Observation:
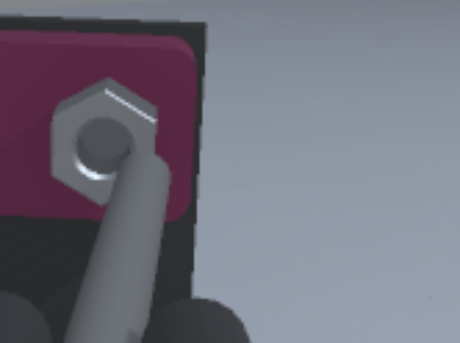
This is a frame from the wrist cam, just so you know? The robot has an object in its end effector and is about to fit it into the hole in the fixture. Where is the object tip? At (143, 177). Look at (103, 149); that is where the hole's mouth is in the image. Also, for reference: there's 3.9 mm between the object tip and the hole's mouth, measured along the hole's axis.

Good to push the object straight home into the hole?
Not yet. Swing the object's back end 3° right, pivoting on its tip. Move the object 7.2 mm left and 4.1 mm up in the image. Then slide it straight in.
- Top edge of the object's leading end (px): (144, 152)
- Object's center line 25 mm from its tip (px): (133, 220)
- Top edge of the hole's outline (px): (103, 122)
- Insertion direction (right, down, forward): [0.05, -0.30, 0.95]
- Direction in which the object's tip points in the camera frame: [0.10, -0.32, 0.94]
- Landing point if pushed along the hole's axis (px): (144, 172)
